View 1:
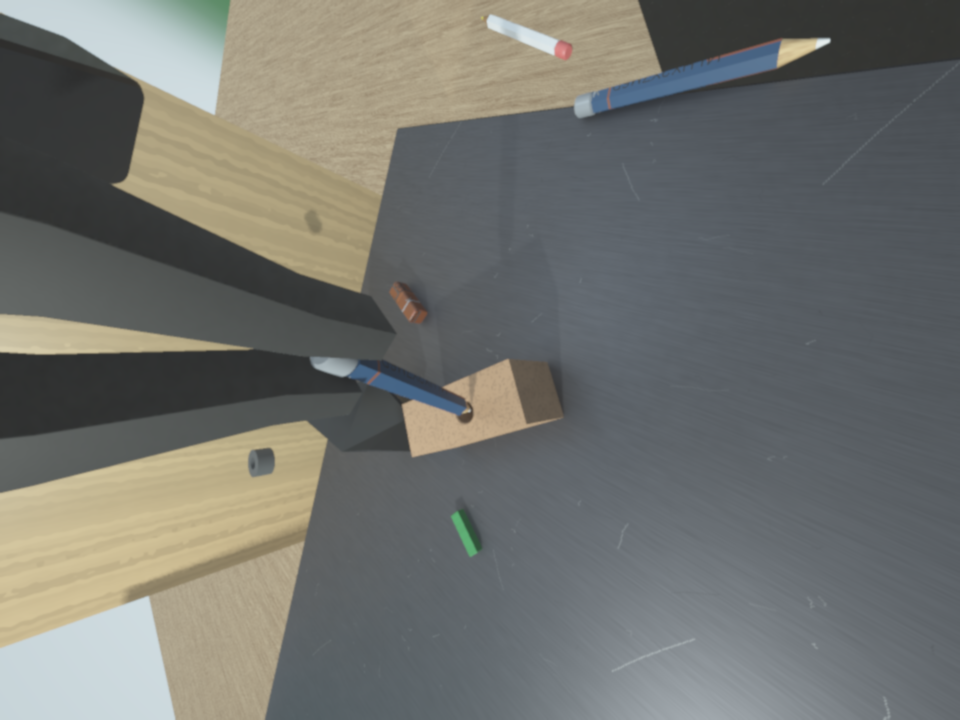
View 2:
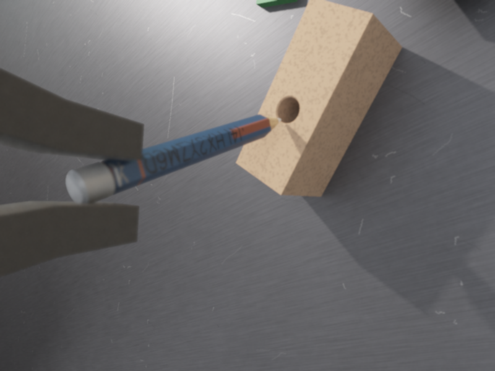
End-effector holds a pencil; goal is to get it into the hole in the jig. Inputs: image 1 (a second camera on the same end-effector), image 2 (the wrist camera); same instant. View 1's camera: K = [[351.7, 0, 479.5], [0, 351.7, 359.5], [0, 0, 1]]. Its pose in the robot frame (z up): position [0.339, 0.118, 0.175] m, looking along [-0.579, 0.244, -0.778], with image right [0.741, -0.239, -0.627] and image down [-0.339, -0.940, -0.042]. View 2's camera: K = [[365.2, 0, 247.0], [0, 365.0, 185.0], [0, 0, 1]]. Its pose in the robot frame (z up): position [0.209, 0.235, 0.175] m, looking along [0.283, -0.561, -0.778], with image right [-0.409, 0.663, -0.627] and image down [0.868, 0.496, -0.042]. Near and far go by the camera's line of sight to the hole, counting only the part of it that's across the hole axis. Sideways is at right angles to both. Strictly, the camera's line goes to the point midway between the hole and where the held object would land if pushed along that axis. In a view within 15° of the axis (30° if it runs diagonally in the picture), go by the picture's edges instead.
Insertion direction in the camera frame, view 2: [0.63, 0.04, 0.78]
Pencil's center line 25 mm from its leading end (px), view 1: [446, 400]
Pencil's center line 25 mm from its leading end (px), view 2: [245, 131]
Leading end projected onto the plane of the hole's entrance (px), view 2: [282, 120]
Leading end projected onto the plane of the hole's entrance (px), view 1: [471, 410]
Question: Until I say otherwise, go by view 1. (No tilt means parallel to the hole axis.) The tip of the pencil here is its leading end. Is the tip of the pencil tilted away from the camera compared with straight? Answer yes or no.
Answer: yes
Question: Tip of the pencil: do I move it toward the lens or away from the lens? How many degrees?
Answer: Toward the lens, 17.6°
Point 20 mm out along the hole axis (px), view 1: [436, 415]
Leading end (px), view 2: [280, 119]
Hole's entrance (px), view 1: [464, 411]
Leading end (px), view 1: [469, 410]
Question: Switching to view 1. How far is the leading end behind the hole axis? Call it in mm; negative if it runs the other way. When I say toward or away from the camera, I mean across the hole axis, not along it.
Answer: -5
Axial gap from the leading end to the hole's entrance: 2 mm
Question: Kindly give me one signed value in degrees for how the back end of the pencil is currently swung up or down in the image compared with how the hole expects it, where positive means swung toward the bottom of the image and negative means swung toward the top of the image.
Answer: -11.7°
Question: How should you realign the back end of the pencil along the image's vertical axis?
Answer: Tilt it down
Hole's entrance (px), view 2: [287, 110]
